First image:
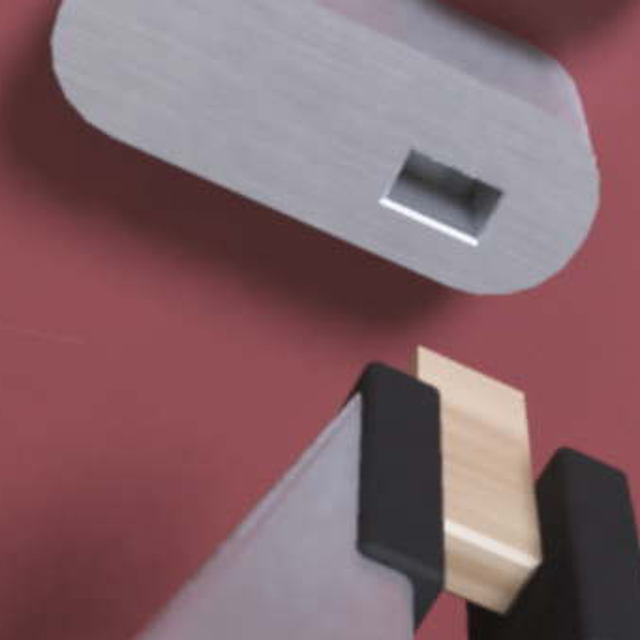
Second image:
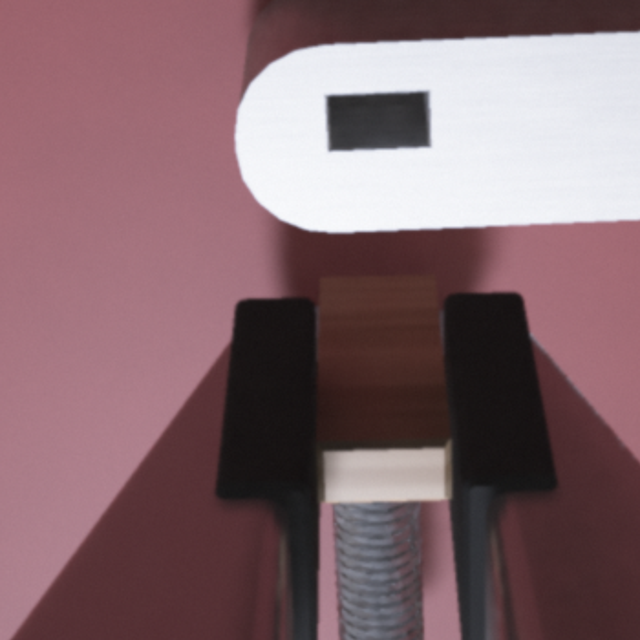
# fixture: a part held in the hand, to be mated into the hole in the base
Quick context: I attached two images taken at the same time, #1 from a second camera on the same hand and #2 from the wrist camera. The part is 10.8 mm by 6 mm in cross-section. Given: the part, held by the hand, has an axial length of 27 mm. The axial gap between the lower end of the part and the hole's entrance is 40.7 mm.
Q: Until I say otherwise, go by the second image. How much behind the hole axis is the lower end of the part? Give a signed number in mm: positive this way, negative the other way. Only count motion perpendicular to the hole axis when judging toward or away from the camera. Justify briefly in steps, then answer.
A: The second image: leading end at (378, 300), hole at (378, 121)
The first image: leading end at (455, 391), hole at (444, 196)
Let g be the gap along the axis, d the offset away from the second image's camera, and s the offset to the right in the second image
s ≈ -0.8 mm
In the second image it looks 16.9 mm out along the axis: 0.43 g + 0.9 d = 16.9
In the first image it looks 17.9 mm out along the axis: 0.42 g - 0.8 d - 0.44 s = 17.9
Solving: g = 40.6 mm, d = -0.6 mm
Final answer: -0.6
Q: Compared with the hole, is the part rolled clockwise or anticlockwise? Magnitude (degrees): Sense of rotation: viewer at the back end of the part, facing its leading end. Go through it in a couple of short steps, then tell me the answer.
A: Across its leading end, its midline runs from (327, 301) to (428, 299)
Matched to the hole, that would run from (327, 302) to (428, 298)
So it's rolled about 1° clockwise
Final answer: 1° clockwise
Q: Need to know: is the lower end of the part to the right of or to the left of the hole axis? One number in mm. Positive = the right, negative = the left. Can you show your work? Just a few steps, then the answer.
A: Leading end at (378, 300), hole at (378, 121)
Gap along the axis ≈ 40.7 mm
Pushed straight in, it lands at (371, 115)
Its miss has a component of 7.1 px to the left
Scale that way ≈ 8.6 px/mm
Offset = 7.1 / 8.6 = 0.8 mm
Final answer: -0.8
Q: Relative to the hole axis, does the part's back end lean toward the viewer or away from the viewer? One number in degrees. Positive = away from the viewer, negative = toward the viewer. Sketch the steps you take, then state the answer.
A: If it were straight, the part would be seen about 31° from end-on
It's seen about 31° from end-on
Its back end leans 31 - 31 = 0°
Final answer: 0
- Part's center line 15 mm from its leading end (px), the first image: (459, 484)
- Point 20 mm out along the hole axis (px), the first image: (447, 277)
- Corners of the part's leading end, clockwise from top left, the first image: (421, 350), (513, 392), (489, 432), (397, 390)
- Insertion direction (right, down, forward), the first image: [-0.01, -0.37, 0.93]
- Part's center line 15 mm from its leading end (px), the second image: (381, 392)
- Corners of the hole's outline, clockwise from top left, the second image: (327, 96), (427, 92), (429, 145), (329, 149)
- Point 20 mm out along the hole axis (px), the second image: (382, 202)
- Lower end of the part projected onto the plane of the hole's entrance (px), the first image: (447, 205)
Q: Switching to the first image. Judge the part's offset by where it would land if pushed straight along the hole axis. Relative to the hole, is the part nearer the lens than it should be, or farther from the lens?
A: Farther
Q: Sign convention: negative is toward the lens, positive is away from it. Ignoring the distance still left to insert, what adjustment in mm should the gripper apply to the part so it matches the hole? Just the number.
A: -1.1
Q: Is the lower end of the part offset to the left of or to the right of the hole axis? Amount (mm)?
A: 0.3 mm right
